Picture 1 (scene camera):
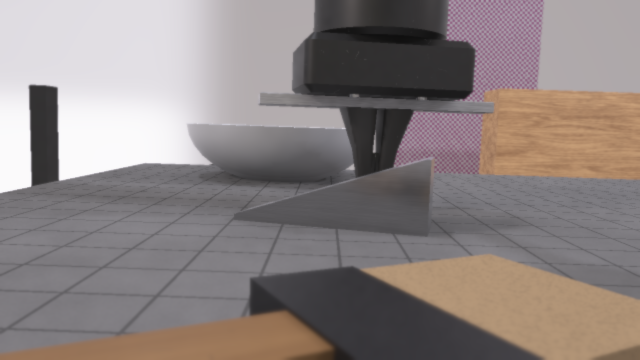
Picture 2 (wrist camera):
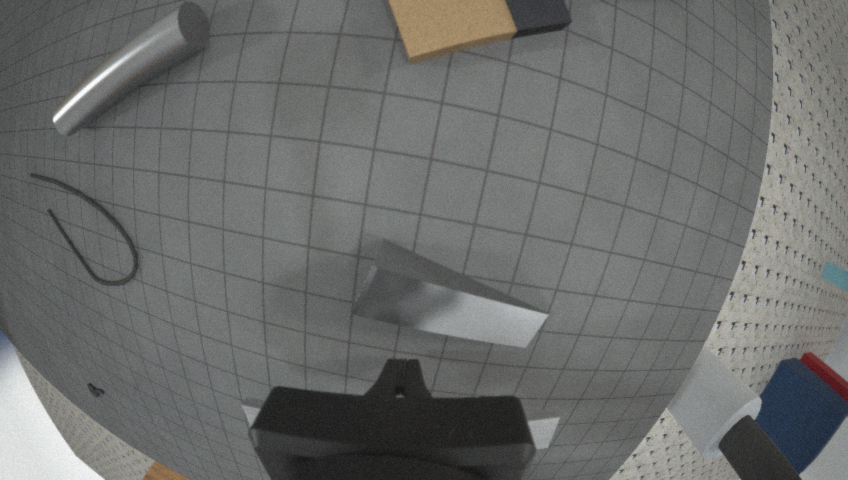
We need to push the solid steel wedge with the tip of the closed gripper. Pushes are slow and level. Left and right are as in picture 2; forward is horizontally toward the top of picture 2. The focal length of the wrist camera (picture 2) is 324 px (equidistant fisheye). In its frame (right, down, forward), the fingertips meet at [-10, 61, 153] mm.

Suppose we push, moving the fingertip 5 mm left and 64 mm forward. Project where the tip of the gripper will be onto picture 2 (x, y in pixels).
[387, 239]

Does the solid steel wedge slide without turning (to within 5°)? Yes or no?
No
